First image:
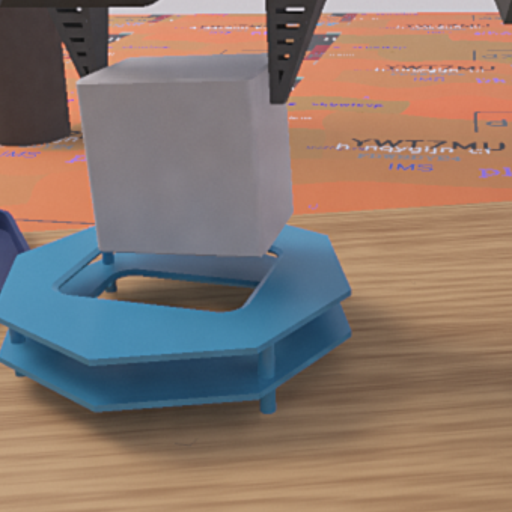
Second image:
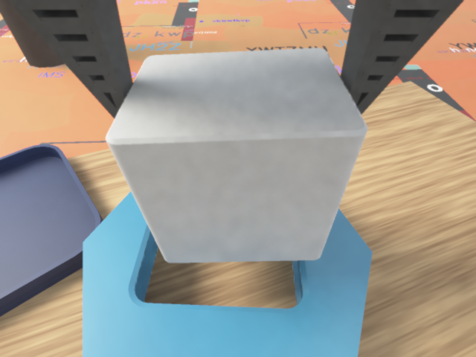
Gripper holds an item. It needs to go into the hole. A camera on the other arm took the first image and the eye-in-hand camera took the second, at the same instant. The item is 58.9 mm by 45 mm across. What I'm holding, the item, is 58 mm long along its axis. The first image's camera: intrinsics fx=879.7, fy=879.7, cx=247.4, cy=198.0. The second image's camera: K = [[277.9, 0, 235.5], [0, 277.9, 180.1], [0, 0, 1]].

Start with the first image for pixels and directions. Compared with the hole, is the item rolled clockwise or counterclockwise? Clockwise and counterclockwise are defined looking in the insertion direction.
Counterclockwise
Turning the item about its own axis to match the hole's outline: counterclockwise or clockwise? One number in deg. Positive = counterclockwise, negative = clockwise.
-2
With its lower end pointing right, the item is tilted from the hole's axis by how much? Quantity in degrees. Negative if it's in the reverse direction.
2
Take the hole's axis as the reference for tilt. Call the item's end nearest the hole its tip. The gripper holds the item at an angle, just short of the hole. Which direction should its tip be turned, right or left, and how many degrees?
Left, 2 degrees
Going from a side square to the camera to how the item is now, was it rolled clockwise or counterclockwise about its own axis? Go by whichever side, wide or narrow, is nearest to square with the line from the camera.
Clockwise
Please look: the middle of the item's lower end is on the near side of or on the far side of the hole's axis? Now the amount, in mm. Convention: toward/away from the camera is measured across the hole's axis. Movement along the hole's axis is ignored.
3.8 mm to the far side
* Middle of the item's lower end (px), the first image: (199, 231)
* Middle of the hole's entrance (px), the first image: (171, 268)
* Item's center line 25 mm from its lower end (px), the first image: (192, 163)
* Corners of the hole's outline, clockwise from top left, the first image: (49, 290), (118, 233), (283, 248), (237, 311)
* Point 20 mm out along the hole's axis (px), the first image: (167, 214)
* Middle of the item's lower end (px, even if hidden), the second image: (241, 213)
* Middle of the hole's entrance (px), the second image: (221, 242)
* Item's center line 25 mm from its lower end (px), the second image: (239, 171)
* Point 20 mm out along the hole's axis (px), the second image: (219, 216)
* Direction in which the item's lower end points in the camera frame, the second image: [0.04, 0.68, 0.73]
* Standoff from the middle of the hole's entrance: 11.5 mm
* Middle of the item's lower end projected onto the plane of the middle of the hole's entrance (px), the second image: (241, 228)
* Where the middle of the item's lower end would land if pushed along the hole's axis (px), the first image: (201, 261)
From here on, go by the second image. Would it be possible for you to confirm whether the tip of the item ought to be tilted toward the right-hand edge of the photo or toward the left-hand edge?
It ought to be tilted toward the left-hand edge.
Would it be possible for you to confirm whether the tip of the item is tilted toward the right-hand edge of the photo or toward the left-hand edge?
It is tilted toward the right-hand edge.
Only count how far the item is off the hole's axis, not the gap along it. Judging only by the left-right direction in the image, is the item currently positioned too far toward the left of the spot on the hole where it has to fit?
No
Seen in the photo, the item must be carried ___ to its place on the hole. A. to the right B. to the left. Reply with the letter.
B
